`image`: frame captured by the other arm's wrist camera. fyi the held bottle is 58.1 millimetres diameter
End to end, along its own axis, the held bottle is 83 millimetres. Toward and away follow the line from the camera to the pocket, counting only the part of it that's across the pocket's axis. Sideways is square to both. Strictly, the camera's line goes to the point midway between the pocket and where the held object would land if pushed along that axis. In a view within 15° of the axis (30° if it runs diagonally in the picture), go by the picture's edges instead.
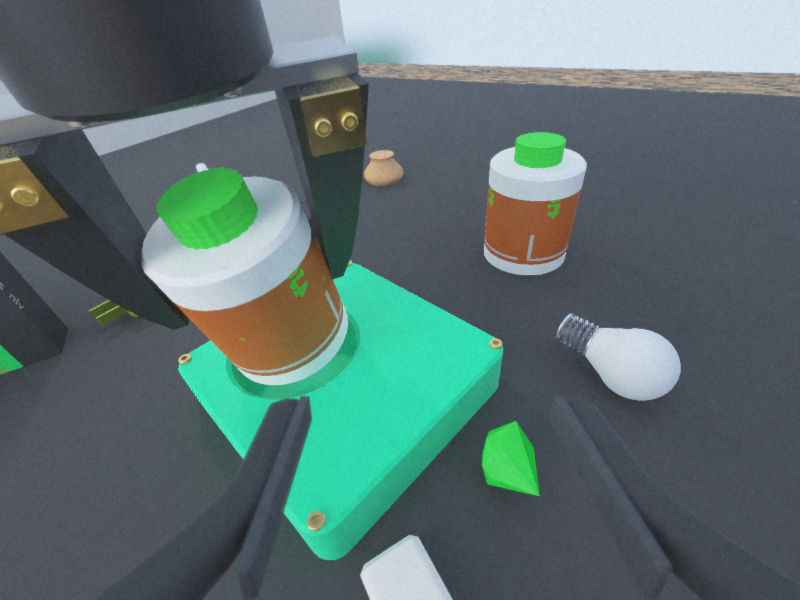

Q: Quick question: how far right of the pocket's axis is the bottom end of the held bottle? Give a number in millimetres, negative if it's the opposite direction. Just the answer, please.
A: 0.7
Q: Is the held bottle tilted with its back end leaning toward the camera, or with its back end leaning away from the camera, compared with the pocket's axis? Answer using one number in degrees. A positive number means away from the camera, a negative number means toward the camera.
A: -8
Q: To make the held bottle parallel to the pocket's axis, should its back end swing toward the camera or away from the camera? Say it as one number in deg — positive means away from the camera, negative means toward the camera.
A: 8
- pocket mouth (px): (294, 344)
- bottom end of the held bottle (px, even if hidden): (292, 333)
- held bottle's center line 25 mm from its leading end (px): (271, 302)
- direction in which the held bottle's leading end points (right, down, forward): [0.15, 0.62, 0.77]
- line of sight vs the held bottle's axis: 42°
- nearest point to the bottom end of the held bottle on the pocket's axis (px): (290, 333)
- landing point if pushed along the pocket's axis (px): (296, 344)
